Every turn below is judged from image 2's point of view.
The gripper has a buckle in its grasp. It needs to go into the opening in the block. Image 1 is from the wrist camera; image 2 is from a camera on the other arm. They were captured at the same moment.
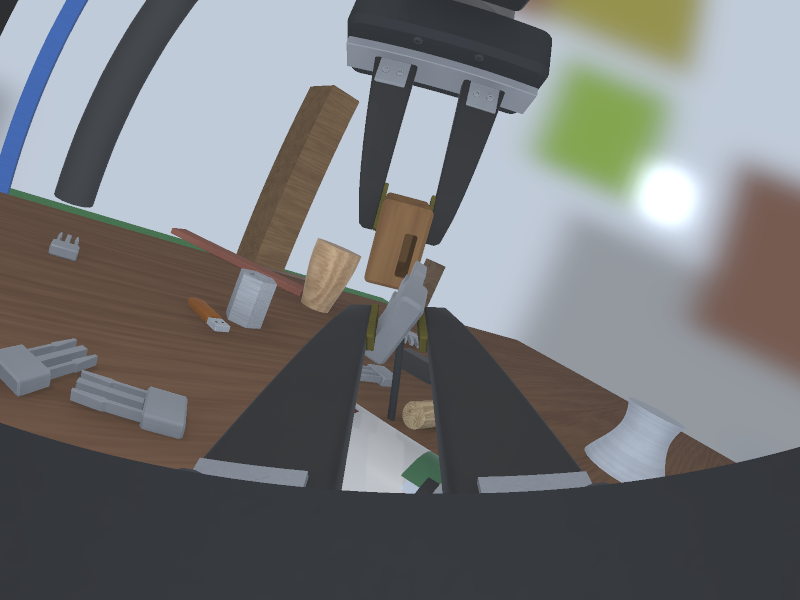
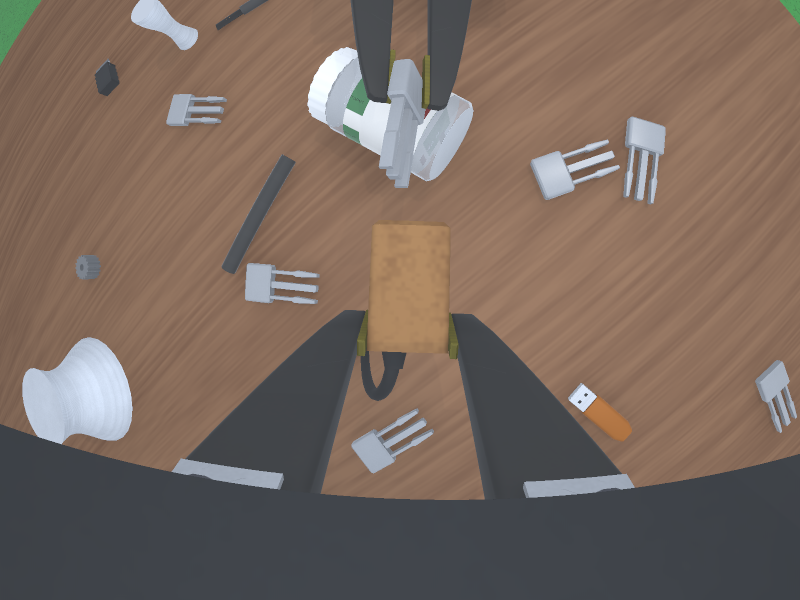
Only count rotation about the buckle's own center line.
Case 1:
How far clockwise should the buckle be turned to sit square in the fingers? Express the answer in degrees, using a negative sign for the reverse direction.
31.8
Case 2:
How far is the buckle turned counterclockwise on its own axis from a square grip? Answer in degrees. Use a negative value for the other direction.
31.8
